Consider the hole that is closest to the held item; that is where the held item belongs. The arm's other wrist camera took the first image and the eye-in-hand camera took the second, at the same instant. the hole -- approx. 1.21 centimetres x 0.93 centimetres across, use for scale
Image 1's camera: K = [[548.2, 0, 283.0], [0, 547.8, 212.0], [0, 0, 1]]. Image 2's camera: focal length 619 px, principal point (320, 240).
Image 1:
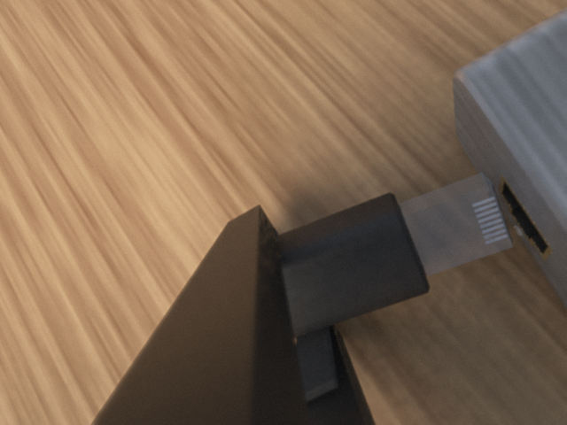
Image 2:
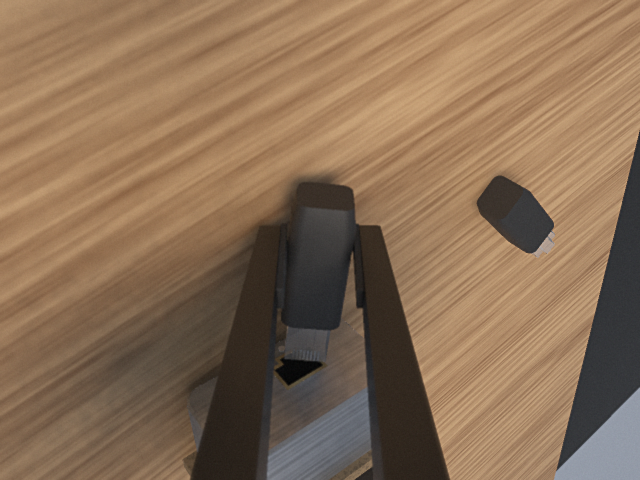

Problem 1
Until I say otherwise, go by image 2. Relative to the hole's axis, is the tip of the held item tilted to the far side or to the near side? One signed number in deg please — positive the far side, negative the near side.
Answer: -5
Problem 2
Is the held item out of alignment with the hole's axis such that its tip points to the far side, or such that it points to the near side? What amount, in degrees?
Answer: 5° to the near side
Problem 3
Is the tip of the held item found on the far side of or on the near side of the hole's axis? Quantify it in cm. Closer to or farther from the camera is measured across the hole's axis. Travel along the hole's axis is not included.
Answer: 0.4 cm to the far side
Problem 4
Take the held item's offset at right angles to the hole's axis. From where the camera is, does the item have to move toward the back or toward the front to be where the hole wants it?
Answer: front
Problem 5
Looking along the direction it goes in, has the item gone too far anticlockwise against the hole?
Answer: No
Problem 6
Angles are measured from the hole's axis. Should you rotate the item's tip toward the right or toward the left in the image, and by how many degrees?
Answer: Toward the right, 7°
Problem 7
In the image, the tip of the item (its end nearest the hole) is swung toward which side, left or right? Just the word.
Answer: left
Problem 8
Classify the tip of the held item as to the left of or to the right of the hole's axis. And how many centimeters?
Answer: 0.2 cm right
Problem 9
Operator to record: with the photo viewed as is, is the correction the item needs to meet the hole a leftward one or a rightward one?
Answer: Leftward
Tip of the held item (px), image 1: (498, 208)
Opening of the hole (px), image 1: (523, 218)
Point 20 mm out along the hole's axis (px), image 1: (411, 275)
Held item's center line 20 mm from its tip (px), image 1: (384, 249)
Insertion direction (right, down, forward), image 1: [0.86, -0.48, -0.16]
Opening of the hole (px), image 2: (298, 367)
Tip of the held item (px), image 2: (305, 352)
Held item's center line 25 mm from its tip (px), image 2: (314, 283)
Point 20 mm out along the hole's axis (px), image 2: (297, 318)
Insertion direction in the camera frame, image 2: [0.00, 0.78, 0.63]
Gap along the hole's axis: 0.2 cm
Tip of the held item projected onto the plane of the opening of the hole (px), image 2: (305, 357)
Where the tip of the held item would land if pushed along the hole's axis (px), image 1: (510, 202)
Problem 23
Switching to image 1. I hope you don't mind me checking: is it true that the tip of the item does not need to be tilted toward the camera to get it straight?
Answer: Yes
